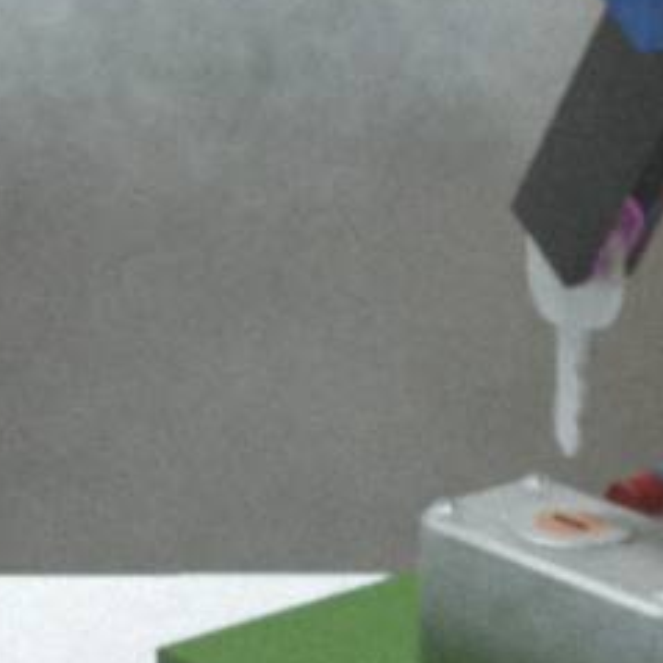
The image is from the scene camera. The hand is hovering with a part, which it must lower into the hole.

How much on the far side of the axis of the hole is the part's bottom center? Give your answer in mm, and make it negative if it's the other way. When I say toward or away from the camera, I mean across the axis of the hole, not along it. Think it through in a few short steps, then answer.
Bottom at (572, 455), hole at (570, 522)
Gap along the axis ≈ 10.8 mm
Pushed straight in, it lands at (571, 511)
Its miss has a component of 11.3 px away from the camera
Scale that way ≈ 1.86 px/mm
Offset = 11.3 / 1.86 = 6.1 mm
Final answer: 6.1
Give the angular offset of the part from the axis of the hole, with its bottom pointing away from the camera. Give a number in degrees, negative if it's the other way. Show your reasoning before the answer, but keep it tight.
Bottom at (572, 455)
30 mm back along its center line: (574, 293)
If it were straight, that would be at (577, 298)
The difference has a component of 5.6 px away from the camera
At about 1.45 px/mm, that's 5.6 / 1.45 = 3.9 mm
Its top leans asin(3.9 / 30) = 7° that way, so its bottom points towards the camera
Final answer: -7
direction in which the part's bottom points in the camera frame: [-0.01, 1.00, 0.03]
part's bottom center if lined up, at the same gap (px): (572, 465)
